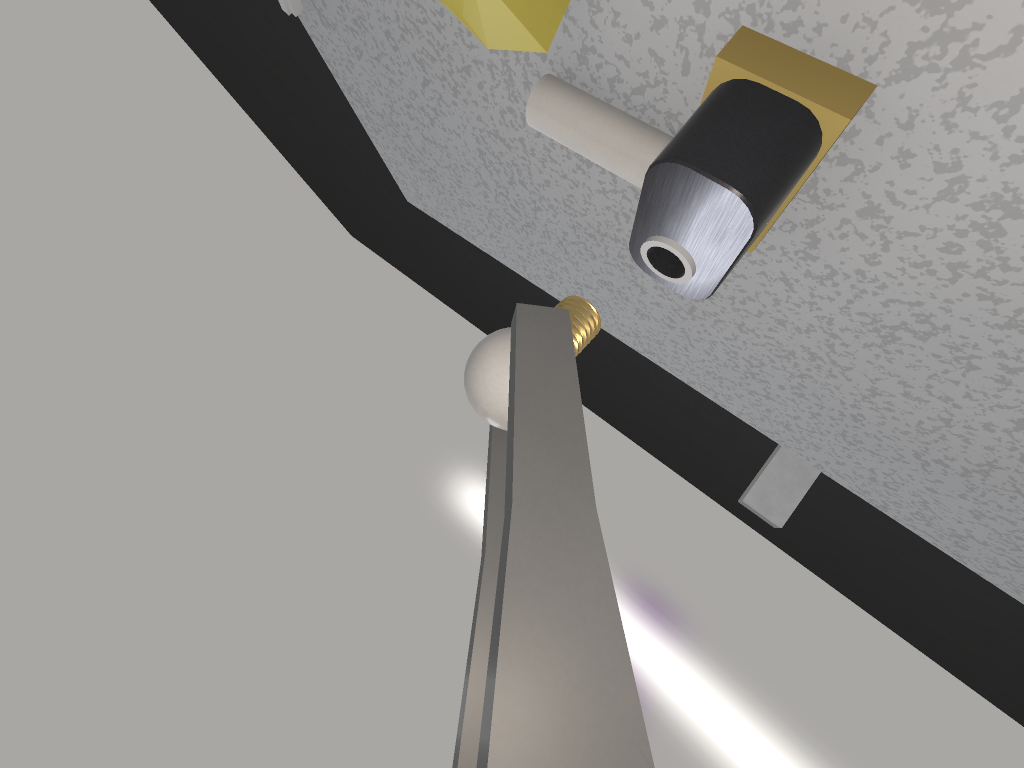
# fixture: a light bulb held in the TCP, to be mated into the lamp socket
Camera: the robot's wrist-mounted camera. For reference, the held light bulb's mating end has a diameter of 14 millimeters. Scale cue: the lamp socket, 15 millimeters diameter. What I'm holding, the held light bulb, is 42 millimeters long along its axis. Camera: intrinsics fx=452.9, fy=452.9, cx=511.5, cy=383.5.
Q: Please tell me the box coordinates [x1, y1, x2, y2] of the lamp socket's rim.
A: [646, 246, 685, 278]

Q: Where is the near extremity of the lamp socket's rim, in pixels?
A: (673, 253)

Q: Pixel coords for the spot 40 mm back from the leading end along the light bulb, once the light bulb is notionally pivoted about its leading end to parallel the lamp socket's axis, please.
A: (489, 428)

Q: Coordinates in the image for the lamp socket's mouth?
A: (665, 262)

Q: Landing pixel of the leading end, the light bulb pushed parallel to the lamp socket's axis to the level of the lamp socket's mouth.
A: (667, 209)

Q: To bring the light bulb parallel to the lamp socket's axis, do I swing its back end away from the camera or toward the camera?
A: away

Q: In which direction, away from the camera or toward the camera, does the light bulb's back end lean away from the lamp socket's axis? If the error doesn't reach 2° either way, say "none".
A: toward

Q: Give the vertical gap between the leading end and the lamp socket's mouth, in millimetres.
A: 41.2 mm

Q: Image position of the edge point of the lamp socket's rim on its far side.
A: (657, 271)

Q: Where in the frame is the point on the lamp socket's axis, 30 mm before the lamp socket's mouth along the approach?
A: (612, 329)

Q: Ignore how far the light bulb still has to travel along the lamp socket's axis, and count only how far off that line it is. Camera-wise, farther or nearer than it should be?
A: Nearer

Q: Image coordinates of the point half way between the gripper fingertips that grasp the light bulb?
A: (525, 353)

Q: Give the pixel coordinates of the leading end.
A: (580, 316)

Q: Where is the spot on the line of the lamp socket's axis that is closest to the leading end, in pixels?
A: (591, 354)

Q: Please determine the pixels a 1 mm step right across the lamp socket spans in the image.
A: 3.0

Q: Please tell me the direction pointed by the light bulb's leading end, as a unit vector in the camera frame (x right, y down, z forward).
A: [0.61, -0.59, 0.52]
